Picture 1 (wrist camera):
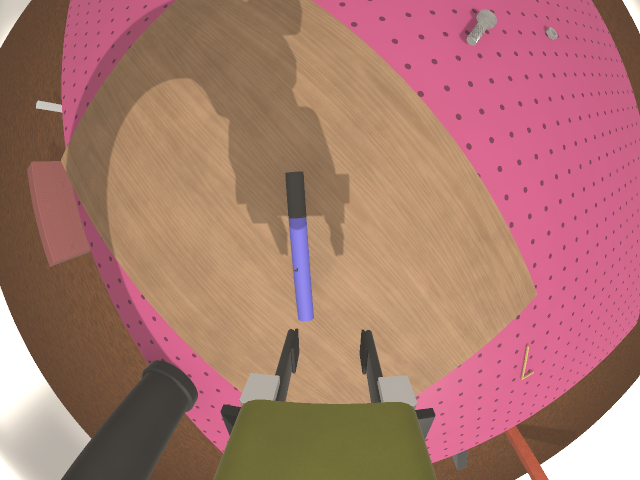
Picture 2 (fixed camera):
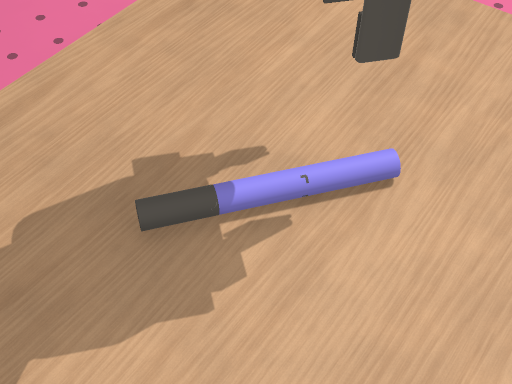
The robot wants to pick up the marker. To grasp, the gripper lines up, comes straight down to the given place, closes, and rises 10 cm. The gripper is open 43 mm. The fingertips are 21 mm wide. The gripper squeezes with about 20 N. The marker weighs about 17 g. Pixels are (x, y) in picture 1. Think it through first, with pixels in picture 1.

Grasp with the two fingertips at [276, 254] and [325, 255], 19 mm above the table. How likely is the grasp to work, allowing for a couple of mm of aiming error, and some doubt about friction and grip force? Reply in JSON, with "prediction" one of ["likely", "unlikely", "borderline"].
Way in: clear.
Between the pads: nothing. They close 3 mm short of it.
Answer: {"prediction": "unlikely"}
